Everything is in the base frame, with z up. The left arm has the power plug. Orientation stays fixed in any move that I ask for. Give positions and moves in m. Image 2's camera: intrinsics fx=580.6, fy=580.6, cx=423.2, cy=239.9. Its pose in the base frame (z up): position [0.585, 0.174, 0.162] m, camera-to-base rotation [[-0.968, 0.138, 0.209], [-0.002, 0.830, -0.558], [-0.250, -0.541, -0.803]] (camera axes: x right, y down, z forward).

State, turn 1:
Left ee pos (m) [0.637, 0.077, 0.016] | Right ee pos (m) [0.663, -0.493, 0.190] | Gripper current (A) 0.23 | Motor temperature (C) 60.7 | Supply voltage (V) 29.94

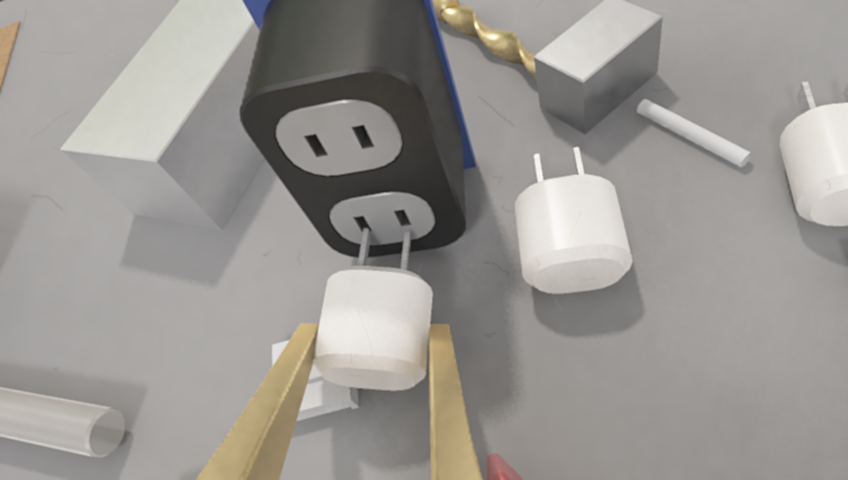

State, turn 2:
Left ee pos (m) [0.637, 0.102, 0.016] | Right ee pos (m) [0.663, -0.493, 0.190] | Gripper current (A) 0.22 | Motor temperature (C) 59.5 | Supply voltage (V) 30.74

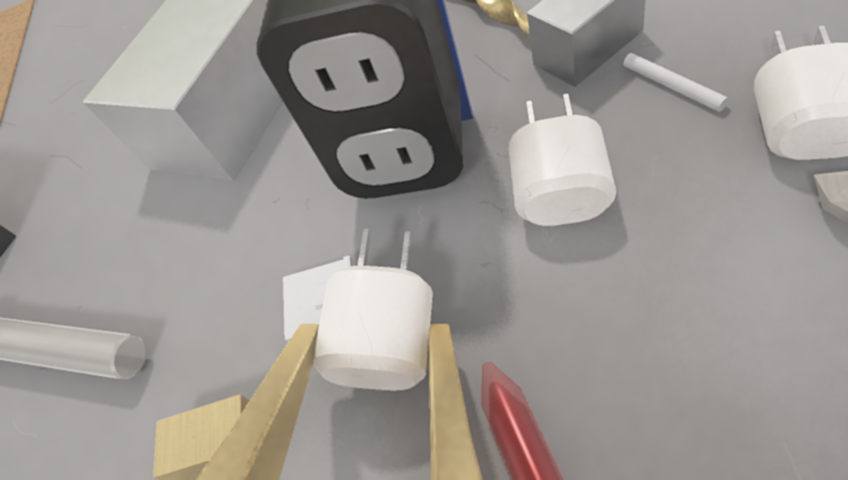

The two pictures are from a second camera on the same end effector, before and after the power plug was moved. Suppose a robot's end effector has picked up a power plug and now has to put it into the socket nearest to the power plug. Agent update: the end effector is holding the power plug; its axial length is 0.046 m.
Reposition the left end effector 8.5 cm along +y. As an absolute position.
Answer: [0.637, 0.187, 0.016]
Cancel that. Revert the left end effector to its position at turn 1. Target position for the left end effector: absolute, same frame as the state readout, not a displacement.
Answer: [0.637, 0.077, 0.016]
